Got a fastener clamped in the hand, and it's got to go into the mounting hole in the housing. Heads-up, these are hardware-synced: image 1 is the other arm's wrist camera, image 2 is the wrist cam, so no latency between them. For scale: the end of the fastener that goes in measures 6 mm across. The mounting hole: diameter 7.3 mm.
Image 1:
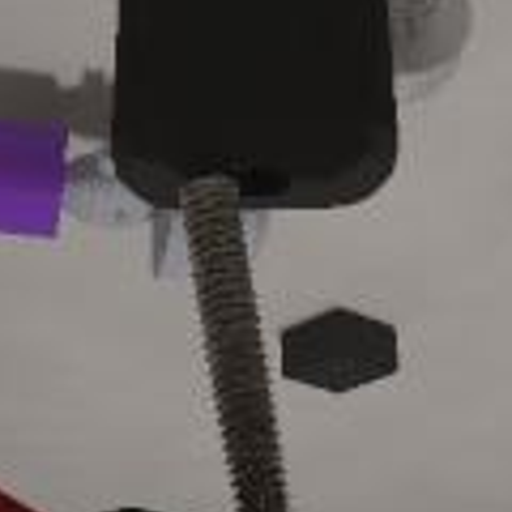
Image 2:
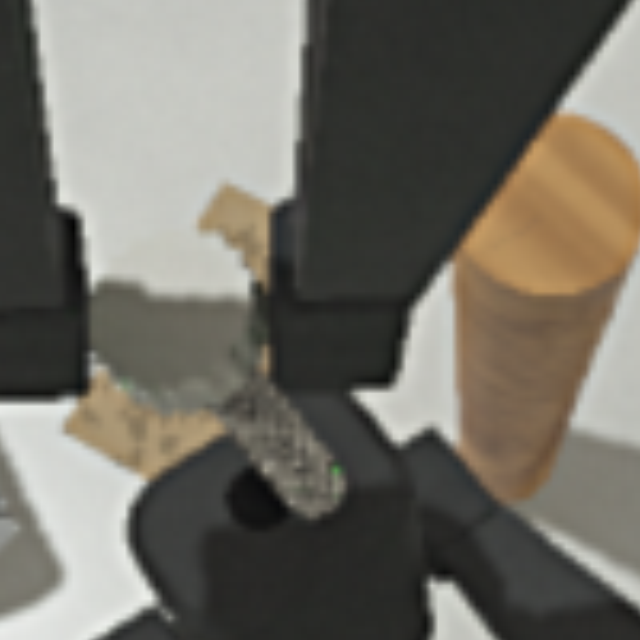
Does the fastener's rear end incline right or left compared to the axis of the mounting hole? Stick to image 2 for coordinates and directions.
Left

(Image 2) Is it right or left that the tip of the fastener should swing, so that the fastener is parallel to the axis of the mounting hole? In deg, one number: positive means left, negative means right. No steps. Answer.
+10

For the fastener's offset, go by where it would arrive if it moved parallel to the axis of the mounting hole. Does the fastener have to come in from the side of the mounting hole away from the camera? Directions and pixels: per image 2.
No

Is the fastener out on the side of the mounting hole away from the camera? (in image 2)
No
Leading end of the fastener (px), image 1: (207, 186)
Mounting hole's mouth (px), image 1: (256, 183)
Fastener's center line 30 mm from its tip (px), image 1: (259, 486)
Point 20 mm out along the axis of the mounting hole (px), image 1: (260, 374)
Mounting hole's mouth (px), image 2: (261, 496)
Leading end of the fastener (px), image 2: (316, 488)
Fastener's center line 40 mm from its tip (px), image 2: (176, 318)
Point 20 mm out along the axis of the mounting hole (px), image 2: (231, 416)
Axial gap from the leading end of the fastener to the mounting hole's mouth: 2 mm
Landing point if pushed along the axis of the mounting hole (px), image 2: (318, 494)
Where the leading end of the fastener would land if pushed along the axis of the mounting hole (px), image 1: (207, 172)
